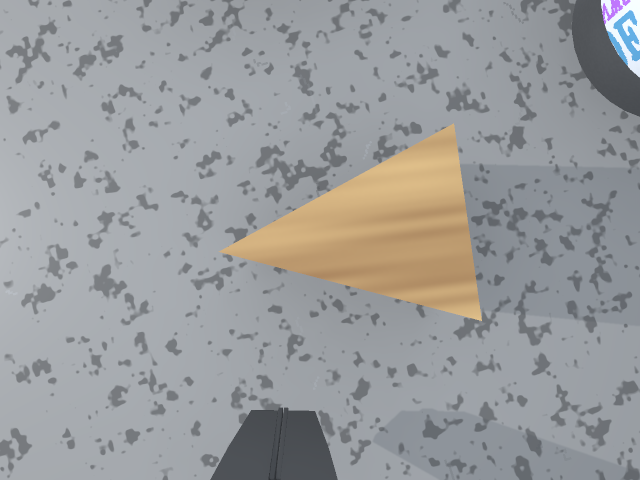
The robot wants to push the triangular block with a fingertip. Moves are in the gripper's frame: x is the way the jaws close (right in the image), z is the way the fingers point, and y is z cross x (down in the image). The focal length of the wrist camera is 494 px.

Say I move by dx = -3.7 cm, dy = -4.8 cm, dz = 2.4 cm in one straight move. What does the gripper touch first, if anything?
Nothing

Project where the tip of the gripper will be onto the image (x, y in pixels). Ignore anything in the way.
(133, 198)

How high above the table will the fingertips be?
1.7 cm

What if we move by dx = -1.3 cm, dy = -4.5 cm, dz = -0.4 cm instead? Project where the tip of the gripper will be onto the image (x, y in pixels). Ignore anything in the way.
(208, 256)
